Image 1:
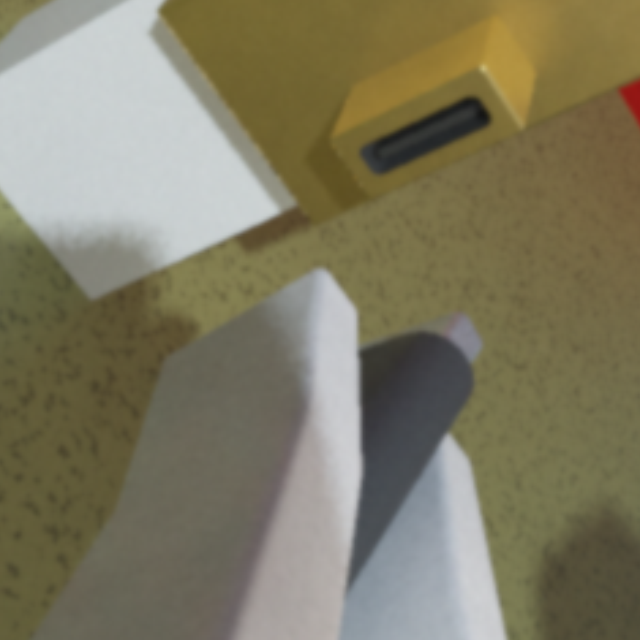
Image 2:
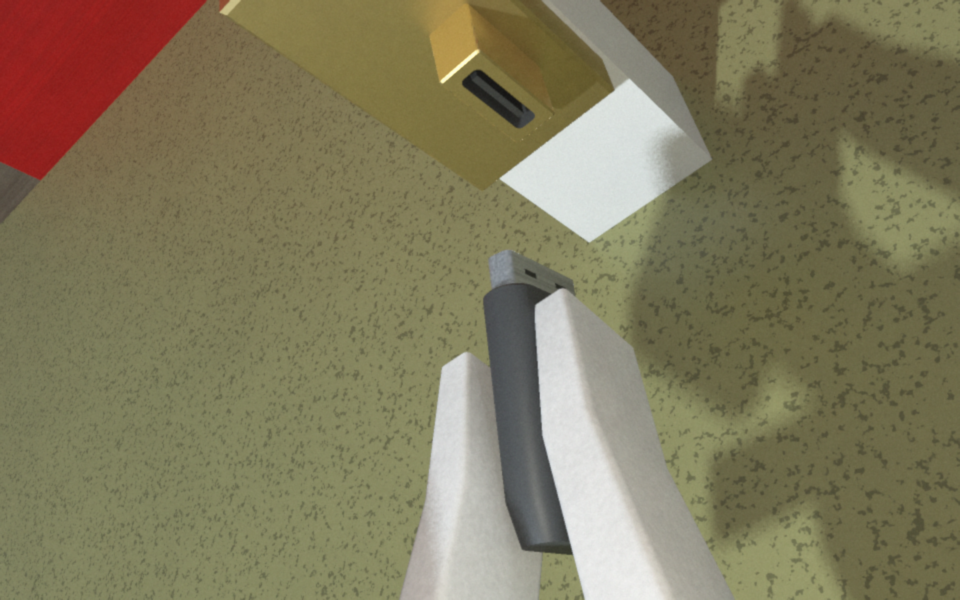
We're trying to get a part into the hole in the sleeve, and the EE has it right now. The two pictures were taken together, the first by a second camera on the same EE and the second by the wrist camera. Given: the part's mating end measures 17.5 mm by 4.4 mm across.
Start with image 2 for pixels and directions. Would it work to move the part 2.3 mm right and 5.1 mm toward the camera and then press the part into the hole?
No. That move goes the wrong way. Swing the part's back end 6° right and 12° toward the camera, pivoting on its tip. Shift the part 2.3 mm right and 5.1 mm away from the camera. Then push it straight in.
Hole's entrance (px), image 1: (424, 136)
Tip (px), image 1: (400, 352)
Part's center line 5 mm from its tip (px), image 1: (381, 379)
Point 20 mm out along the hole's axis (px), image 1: (396, 224)
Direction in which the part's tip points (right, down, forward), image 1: [0.42, -0.39, 0.82]
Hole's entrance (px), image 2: (499, 100)
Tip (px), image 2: (531, 269)
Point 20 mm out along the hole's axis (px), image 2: (519, 173)
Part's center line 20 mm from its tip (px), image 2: (549, 391)
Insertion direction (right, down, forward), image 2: [-0.17, -0.78, 0.60]
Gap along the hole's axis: 45.6 mm
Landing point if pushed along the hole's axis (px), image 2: (482, 82)
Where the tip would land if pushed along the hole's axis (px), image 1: (464, 121)
